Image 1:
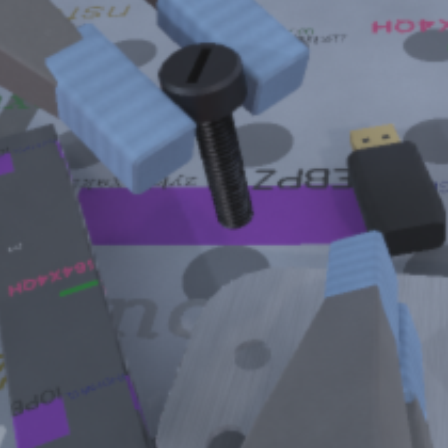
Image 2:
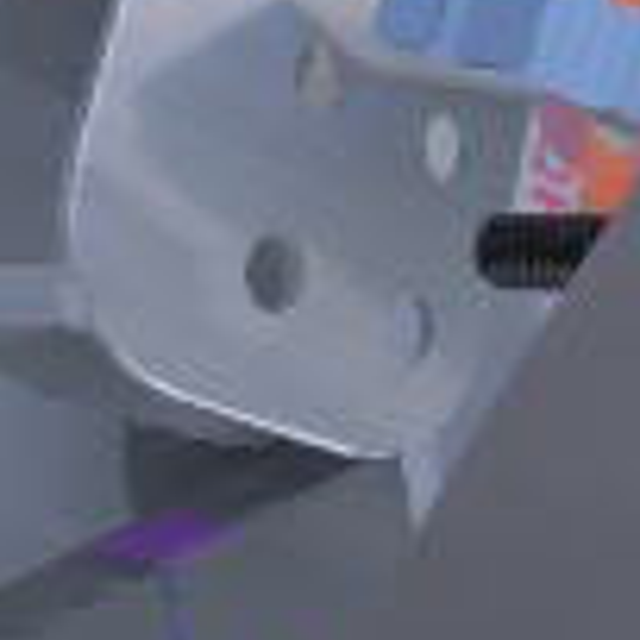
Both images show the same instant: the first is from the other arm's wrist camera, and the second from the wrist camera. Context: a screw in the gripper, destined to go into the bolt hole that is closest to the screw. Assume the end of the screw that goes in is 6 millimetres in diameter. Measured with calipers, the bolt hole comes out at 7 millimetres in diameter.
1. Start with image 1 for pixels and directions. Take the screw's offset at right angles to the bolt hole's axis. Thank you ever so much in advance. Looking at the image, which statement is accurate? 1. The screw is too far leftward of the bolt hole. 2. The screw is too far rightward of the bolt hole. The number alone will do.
2
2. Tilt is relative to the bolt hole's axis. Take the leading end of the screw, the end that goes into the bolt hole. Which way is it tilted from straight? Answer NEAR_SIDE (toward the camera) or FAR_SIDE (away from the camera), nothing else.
FAR_SIDE
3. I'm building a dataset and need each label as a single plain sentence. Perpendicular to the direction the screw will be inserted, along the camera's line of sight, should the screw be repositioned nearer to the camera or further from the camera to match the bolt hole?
It should be repositioned nearer to the camera.
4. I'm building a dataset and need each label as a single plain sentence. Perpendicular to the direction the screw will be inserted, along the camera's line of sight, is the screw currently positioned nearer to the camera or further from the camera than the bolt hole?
It is positioned further from the camera.
